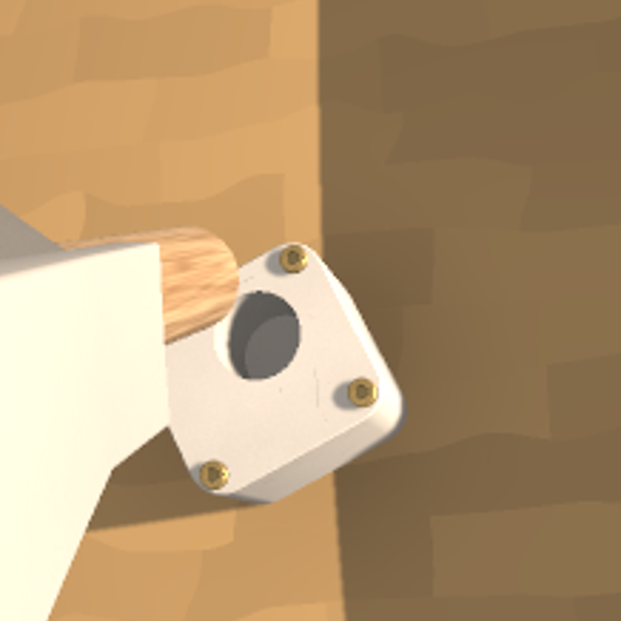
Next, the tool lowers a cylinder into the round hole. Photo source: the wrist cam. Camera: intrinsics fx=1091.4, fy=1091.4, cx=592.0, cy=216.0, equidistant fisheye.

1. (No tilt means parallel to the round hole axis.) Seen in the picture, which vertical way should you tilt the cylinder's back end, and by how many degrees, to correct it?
Up, 20.2°
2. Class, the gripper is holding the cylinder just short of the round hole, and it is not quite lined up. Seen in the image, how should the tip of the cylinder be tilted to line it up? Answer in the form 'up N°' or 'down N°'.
down 20.2°
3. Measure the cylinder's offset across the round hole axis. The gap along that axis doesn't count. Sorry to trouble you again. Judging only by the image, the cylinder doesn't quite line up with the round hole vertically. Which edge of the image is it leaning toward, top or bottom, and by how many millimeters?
Top, 1.7 mm
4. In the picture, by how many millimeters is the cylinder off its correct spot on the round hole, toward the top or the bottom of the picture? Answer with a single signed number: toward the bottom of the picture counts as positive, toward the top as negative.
-1.7 mm
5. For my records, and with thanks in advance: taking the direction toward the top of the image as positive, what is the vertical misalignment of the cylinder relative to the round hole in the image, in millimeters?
+1.7 mm
